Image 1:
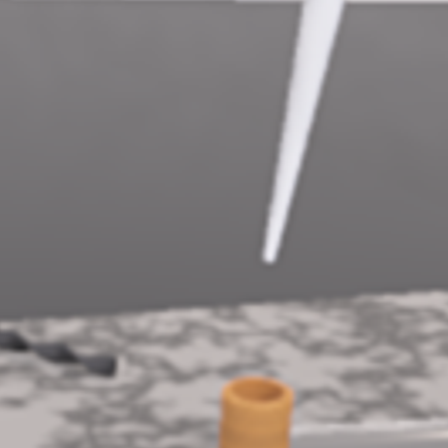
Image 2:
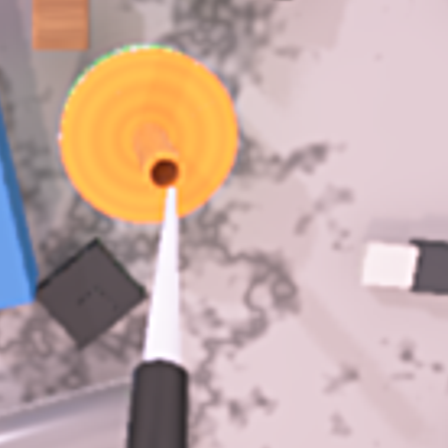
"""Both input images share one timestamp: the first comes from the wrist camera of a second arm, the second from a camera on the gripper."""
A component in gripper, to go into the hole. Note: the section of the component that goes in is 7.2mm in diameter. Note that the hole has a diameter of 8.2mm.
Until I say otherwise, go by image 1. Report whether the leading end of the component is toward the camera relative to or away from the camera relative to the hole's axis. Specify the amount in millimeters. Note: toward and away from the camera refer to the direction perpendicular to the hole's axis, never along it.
0.3 mm toward

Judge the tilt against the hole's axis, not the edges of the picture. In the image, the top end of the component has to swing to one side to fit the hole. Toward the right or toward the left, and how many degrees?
Toward the left, 8°

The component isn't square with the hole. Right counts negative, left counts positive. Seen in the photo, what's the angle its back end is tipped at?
-8°

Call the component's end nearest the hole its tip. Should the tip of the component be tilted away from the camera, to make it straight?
Yes

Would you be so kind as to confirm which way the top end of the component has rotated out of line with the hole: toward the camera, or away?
Away
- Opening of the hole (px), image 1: (257, 390)
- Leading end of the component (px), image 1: (268, 260)
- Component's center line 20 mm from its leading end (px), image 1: (297, 124)
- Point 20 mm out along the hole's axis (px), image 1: (266, 266)
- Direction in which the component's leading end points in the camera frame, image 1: [-0.20, 0.98, 0.06]
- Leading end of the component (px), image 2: (172, 190)
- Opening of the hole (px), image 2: (164, 173)
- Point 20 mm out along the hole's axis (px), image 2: (172, 190)
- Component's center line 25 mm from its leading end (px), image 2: (167, 263)
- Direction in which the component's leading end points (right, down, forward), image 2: [0.17, -0.64, 0.75]
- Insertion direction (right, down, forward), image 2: [0.06, -0.23, 0.97]
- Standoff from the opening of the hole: 21.0 mm
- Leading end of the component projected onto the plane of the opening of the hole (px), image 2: (164, 172)
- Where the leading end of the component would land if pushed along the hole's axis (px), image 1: (258, 391)
